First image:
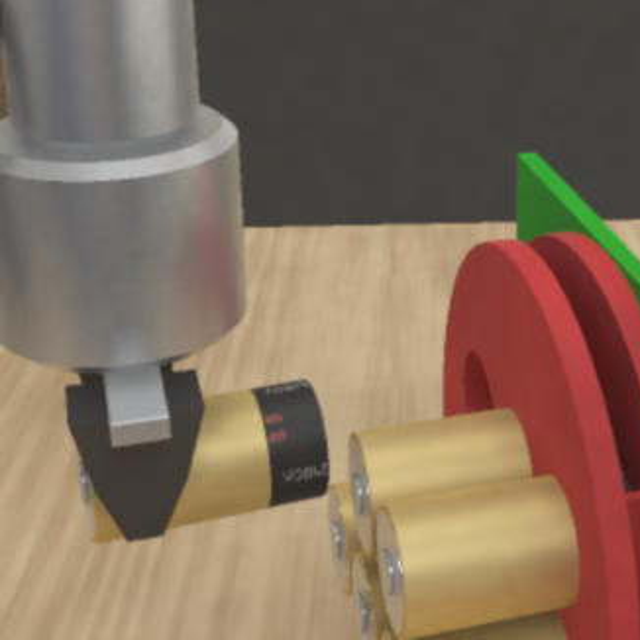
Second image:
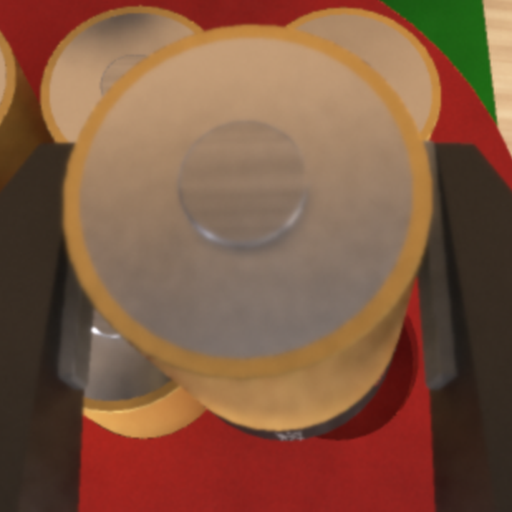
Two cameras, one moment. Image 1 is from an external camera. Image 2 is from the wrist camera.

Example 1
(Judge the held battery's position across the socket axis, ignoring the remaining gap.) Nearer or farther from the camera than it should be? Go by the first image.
nearer

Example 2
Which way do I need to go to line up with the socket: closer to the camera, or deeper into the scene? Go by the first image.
Deeper into the scene.

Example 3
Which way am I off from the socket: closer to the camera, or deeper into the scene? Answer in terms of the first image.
Closer to the camera.

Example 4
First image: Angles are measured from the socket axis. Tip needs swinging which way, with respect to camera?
Toward the camera.

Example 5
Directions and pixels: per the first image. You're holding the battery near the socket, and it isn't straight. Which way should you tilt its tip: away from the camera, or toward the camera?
toward

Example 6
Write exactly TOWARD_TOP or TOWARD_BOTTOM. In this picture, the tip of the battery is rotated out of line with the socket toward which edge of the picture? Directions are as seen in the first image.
TOWARD_TOP

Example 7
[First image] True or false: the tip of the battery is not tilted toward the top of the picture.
False

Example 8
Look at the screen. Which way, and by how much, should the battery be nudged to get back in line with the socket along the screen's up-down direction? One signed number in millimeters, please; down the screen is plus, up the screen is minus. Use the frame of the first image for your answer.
-2 mm

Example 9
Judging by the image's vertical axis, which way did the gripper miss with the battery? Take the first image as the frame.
Down
